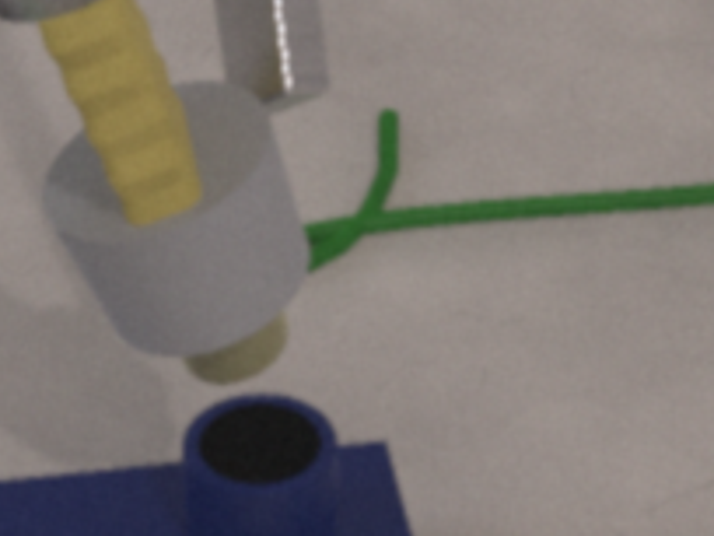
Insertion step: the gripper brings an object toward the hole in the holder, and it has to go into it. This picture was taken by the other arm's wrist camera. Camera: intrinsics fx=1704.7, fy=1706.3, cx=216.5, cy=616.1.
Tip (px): [237, 346]
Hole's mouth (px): [259, 443]
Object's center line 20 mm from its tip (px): [181, 219]
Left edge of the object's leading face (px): [187, 359]
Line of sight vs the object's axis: 50.7°
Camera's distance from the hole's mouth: 21.5 cm
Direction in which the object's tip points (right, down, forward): [0.32, 0.60, 0.73]
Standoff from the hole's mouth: 12.1 mm
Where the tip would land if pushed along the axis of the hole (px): [239, 422]
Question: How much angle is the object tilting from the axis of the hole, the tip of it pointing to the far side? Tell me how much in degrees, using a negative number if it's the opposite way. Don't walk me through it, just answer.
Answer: 3.7
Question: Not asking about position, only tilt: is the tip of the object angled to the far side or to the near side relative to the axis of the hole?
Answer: Far side
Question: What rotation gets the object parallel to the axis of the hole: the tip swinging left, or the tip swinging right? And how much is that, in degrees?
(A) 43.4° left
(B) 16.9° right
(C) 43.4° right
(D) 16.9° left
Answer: D
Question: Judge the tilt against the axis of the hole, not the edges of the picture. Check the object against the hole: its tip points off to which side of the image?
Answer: Right
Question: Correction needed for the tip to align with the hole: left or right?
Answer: Right
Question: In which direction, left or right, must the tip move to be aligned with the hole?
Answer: Right
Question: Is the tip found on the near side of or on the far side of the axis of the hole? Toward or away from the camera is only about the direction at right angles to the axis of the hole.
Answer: Far side
